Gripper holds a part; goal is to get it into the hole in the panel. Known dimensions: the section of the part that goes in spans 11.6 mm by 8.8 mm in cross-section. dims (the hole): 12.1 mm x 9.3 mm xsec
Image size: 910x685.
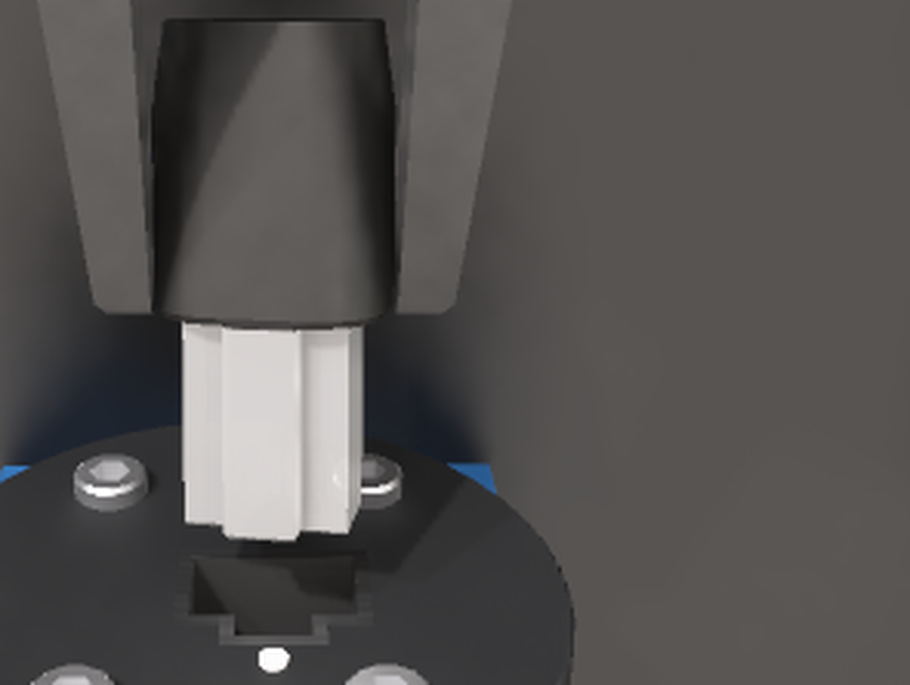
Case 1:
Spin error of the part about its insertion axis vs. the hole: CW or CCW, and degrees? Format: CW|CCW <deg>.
CW 11

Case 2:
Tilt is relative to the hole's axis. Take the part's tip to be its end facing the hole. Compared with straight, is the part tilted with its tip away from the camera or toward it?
It's tilted with its tip toward the camera.
